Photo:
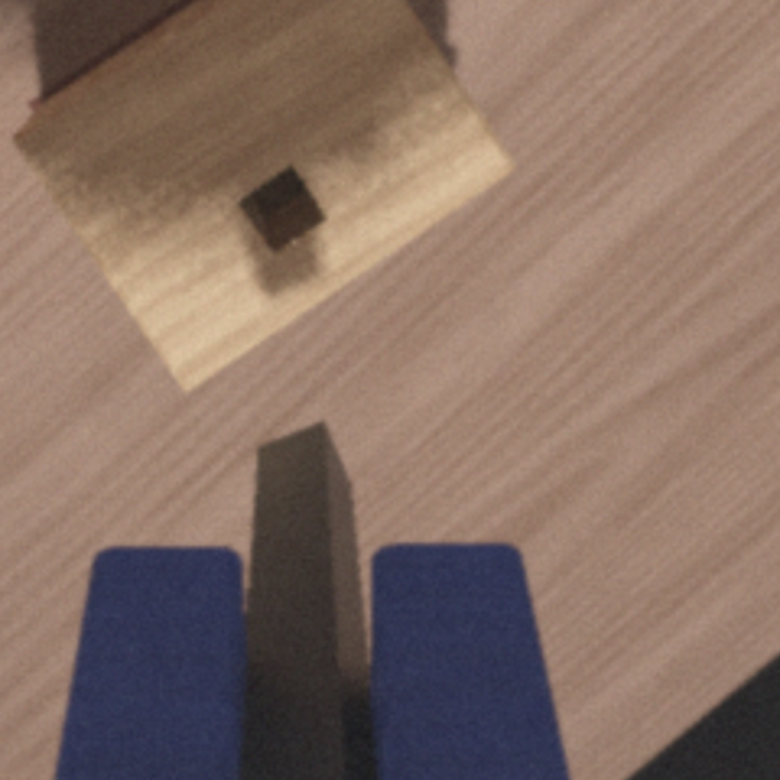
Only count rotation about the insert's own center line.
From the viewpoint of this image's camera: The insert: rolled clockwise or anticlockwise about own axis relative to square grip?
anticlockwise
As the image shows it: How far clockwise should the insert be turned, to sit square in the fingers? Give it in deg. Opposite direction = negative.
21
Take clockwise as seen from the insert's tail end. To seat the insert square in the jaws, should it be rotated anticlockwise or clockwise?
clockwise
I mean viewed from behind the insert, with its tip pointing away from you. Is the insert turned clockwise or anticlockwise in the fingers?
anticlockwise
